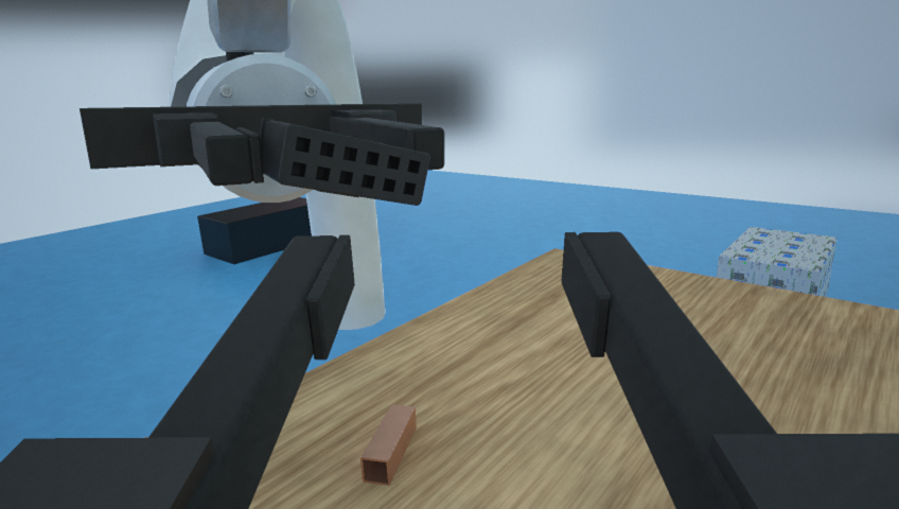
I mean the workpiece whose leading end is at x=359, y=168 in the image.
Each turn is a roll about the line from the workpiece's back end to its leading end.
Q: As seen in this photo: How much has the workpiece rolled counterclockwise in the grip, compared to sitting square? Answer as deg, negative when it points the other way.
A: -14
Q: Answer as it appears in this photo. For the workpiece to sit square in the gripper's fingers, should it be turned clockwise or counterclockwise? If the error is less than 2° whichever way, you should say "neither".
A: counterclockwise
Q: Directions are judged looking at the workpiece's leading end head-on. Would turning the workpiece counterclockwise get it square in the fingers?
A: yes
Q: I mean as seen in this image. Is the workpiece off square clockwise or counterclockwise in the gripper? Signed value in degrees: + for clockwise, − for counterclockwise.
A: 14
